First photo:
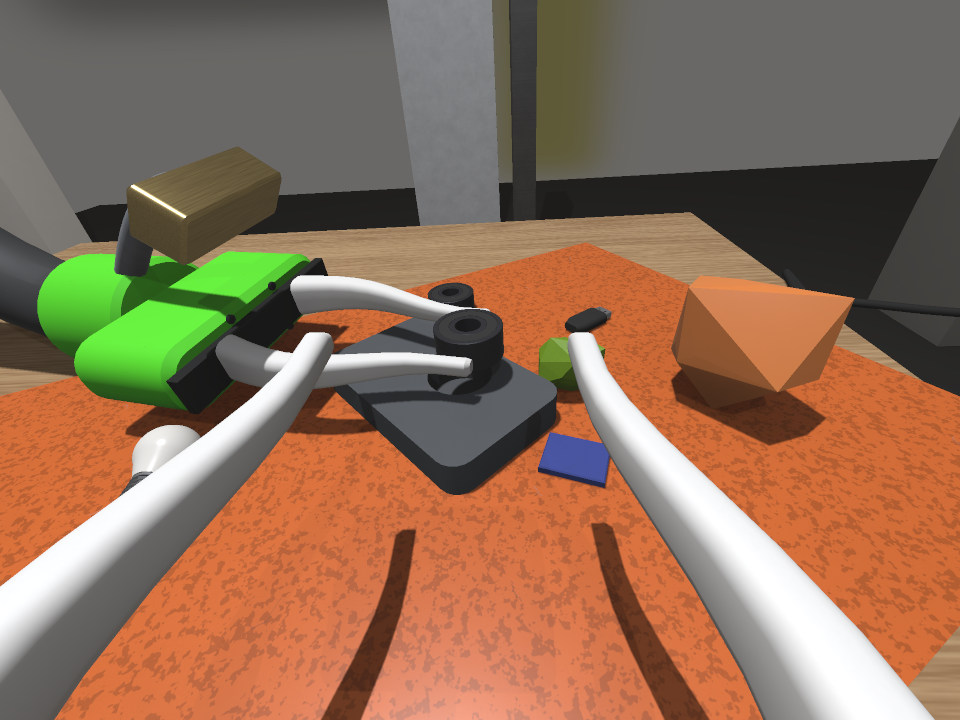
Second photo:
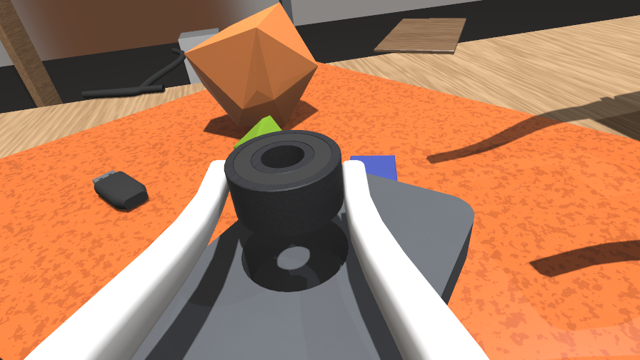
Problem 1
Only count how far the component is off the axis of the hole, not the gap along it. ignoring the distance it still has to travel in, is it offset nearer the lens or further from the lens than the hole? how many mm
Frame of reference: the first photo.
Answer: nearer the lens, 2 mm
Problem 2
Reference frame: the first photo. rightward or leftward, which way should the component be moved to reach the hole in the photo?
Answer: leftward
